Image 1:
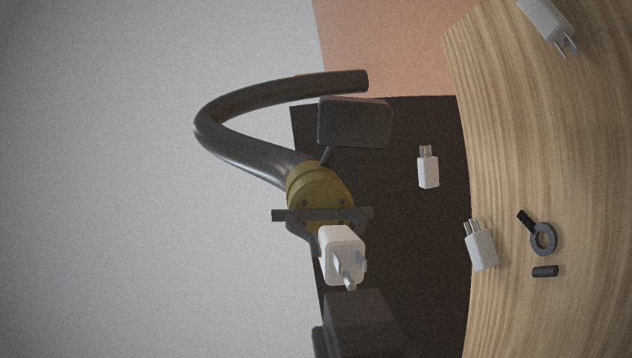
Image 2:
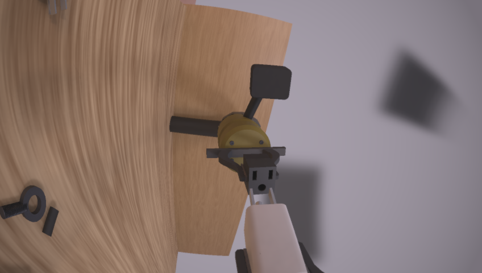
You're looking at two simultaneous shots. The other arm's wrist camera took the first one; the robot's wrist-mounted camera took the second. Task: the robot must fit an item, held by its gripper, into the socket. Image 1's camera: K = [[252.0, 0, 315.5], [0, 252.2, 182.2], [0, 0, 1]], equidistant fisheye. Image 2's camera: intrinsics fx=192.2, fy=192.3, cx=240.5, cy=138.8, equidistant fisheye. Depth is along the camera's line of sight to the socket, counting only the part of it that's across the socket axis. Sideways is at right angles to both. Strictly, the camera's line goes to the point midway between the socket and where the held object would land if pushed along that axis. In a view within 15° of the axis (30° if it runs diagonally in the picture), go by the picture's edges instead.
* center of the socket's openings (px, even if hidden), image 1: (348, 311)
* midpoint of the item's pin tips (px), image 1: (352, 277)
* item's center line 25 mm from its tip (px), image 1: (343, 260)
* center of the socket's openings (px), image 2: (262, 181)
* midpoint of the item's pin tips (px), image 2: (259, 196)
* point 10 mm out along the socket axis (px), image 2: (265, 187)
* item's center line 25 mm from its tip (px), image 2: (265, 226)
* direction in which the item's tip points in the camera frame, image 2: [-0.07, -0.46, 0.88]
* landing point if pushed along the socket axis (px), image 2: (252, 180)
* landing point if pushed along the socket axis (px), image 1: (366, 308)
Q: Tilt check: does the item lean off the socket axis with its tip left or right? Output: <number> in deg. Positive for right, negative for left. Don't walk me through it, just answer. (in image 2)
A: 8
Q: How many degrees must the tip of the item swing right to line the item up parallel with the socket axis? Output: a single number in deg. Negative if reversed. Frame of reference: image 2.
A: -8
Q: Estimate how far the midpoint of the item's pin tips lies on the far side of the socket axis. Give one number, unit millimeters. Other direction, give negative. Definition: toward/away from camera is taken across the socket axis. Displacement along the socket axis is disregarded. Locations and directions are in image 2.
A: -3.8
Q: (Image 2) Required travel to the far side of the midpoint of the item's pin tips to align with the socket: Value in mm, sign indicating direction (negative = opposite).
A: 3.8
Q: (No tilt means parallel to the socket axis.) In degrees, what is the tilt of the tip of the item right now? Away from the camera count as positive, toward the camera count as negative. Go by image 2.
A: -10°
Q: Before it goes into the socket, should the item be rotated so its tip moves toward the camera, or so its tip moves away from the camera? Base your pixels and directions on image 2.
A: It should be rotated so its tip moves away from the camera.
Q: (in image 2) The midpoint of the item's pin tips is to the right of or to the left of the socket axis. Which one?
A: left
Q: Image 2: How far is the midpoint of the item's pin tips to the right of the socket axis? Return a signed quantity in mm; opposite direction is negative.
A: -6.6
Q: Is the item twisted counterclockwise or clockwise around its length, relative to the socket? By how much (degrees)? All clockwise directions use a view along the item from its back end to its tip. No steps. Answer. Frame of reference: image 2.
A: 0°
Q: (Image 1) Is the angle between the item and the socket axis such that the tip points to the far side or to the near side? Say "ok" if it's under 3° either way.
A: near side
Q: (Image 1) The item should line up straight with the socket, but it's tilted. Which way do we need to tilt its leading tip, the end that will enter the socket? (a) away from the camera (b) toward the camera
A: a
